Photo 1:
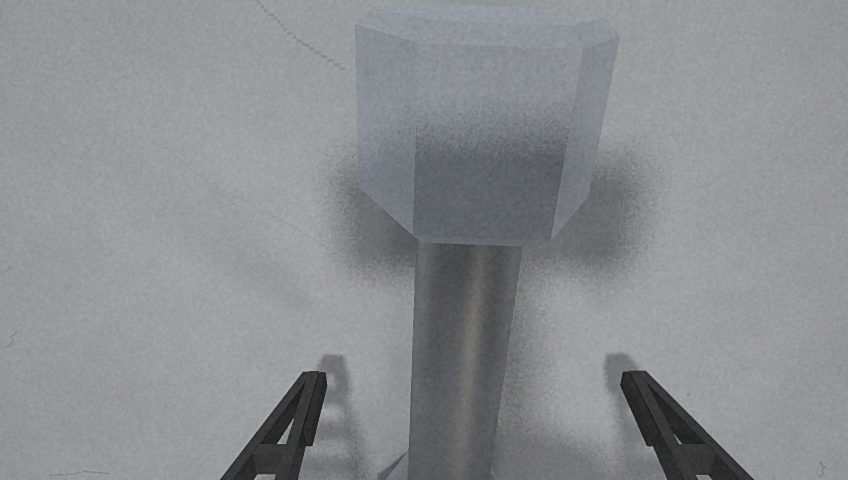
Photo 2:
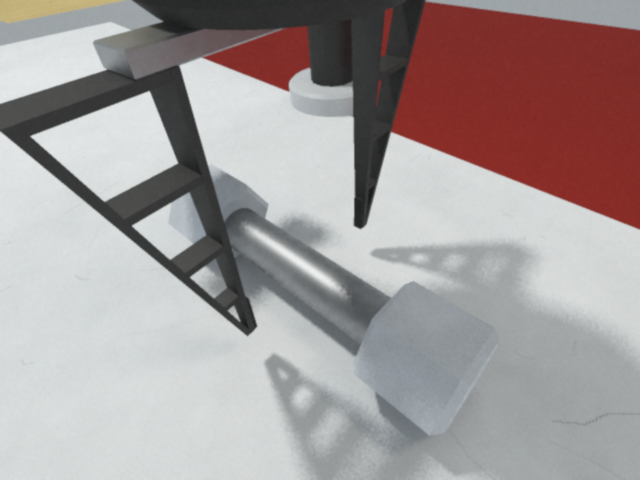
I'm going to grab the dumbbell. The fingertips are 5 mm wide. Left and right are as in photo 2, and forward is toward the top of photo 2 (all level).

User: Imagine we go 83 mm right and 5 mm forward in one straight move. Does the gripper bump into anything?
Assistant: Yes
